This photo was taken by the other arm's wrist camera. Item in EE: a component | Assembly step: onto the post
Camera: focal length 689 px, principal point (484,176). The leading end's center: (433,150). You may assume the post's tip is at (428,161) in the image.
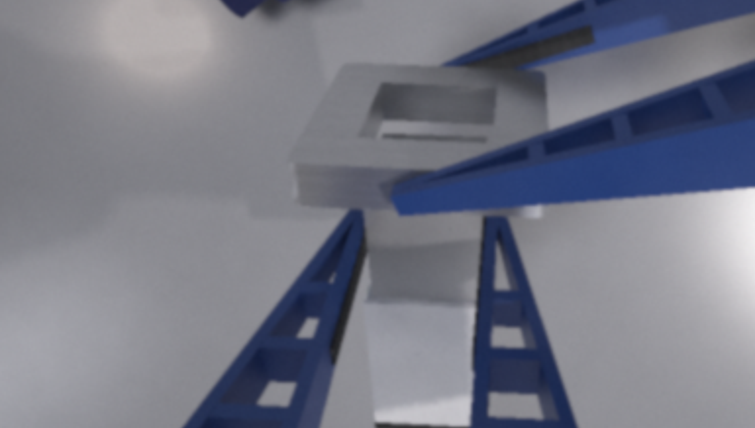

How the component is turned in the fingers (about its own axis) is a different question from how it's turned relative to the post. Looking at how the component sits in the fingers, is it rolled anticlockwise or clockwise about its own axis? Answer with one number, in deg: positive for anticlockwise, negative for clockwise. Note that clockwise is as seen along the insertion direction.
0
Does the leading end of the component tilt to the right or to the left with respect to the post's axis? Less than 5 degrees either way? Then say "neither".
neither
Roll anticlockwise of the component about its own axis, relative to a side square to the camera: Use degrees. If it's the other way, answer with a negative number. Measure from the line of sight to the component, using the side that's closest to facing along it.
-7
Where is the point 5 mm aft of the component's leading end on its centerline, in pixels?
(432,128)
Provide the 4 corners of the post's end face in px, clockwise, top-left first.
(382,133), (487,136), (481,193), (361,189)
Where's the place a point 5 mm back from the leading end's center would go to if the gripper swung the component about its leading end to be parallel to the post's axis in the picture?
(432,128)
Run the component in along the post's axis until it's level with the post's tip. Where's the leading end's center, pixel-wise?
(433,156)
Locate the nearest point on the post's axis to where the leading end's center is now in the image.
(428,154)
